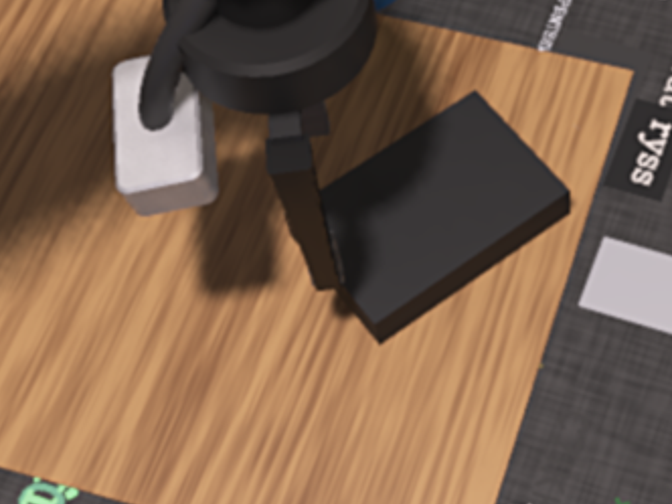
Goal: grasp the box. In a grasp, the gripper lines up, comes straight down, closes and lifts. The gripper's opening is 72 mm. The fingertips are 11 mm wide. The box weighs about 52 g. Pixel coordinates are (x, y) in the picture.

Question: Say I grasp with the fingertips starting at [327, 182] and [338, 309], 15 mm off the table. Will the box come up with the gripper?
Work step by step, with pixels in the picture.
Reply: Way in: clear.
The fingers overlap it by 8 mm from their tips.
They meet a corner or a slope.
That's too steep for friction to hold.
Answer: No.
